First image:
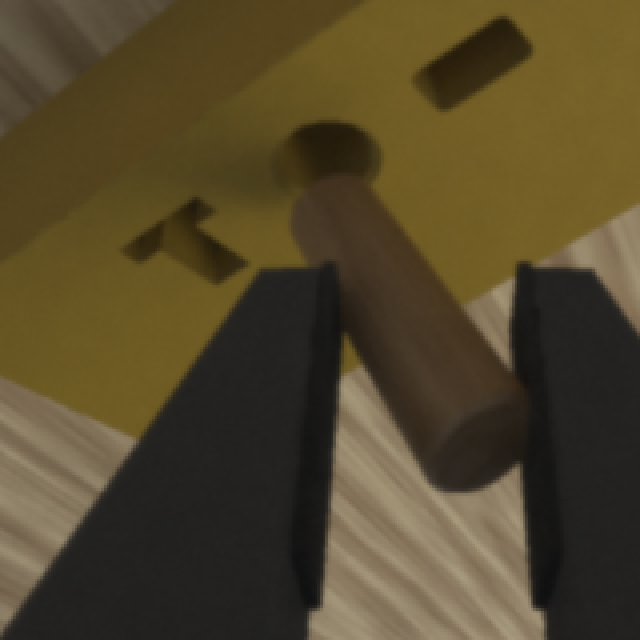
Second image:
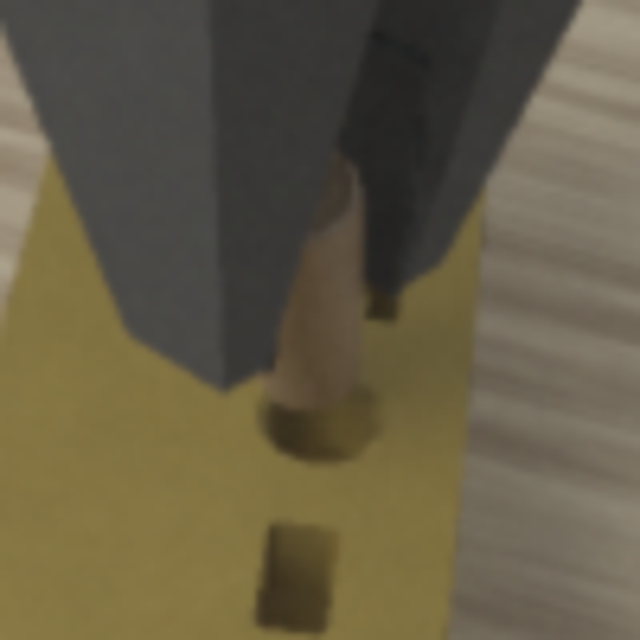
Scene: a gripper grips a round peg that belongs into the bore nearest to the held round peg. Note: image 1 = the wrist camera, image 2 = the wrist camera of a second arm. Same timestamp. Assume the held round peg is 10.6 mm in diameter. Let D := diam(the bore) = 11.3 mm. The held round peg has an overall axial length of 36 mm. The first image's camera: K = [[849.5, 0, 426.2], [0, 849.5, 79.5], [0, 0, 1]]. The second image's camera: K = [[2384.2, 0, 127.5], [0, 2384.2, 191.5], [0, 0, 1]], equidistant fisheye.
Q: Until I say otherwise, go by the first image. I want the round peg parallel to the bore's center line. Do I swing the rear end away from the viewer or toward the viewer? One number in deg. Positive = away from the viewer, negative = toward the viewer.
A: 10
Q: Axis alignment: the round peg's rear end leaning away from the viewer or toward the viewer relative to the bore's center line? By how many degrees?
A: toward, 10 deg
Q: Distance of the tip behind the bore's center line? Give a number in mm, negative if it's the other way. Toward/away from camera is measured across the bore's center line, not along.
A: 2.0
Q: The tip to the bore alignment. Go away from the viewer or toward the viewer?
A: toward
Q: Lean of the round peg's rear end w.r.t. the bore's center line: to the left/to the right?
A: right
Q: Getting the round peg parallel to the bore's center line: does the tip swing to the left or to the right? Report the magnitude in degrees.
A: right, 17 deg
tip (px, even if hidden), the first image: [332, 211]
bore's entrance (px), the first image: [326, 163]
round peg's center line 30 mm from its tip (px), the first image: [452, 397]
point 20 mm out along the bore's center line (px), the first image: [338, 298]
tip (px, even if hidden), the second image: [308, 365]
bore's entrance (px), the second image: [321, 416]
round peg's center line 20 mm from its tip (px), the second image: [303, 272]
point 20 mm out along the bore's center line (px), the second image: [334, 272]
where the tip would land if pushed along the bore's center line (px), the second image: [305, 406]
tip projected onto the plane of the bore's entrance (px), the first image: [329, 175]
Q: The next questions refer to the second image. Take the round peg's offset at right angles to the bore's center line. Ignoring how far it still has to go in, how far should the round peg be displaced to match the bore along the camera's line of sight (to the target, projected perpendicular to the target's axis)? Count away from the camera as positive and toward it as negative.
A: -1.2 mm
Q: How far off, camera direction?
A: 1.2 mm too far from the camera.
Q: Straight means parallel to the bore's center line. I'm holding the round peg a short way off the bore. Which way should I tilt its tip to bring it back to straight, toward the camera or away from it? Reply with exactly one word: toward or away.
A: toward
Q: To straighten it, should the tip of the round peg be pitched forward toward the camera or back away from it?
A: The tip should be pitched forward toward the camera.
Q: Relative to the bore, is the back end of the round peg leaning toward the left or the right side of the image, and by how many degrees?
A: Toward the left side, 3 degrees
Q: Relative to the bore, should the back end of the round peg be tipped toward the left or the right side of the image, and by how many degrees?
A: Toward the right side, 3 degrees
